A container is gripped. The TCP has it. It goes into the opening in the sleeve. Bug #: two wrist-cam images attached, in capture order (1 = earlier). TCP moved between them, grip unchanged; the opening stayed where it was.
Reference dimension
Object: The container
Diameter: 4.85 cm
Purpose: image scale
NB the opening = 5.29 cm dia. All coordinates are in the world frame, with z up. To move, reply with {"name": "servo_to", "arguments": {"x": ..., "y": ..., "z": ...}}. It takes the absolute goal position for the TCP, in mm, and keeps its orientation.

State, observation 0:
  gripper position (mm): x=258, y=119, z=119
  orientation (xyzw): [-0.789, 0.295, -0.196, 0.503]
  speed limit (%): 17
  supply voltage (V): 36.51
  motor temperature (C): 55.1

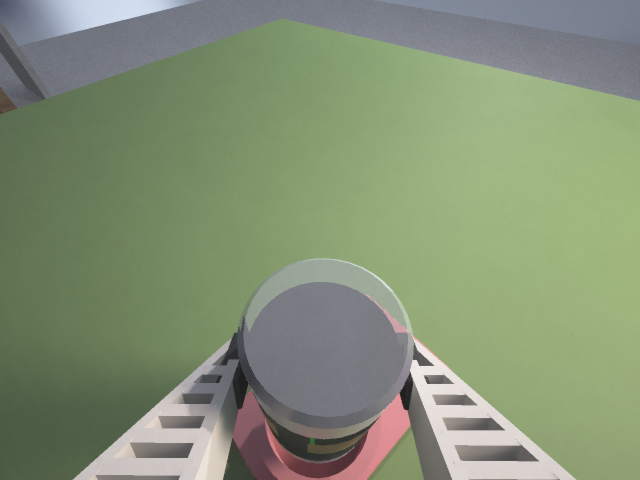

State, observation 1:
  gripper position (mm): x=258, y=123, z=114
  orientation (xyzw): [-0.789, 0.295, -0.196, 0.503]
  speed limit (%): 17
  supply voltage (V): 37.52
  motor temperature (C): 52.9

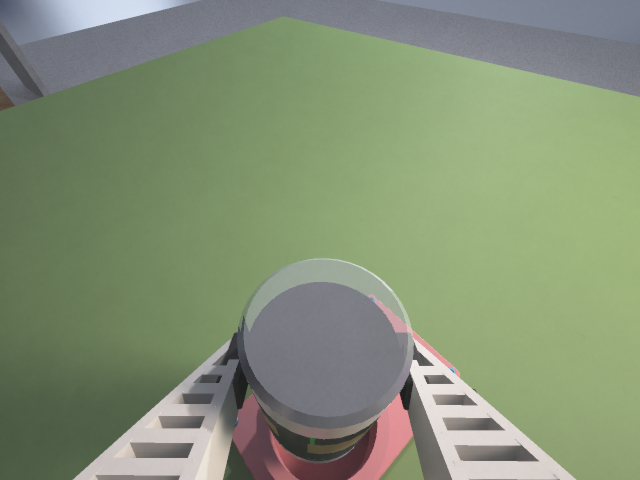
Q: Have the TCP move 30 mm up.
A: {"name": "servo_to", "arguments": {"x": 258, "y": 123, "z": 144}}
